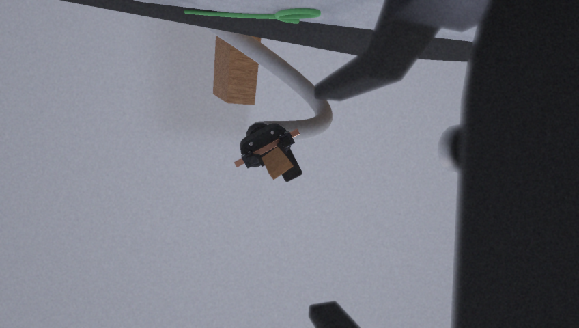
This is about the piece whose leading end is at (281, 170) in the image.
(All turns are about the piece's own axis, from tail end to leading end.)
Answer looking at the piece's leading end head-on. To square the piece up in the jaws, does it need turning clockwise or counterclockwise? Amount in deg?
7° clockwise
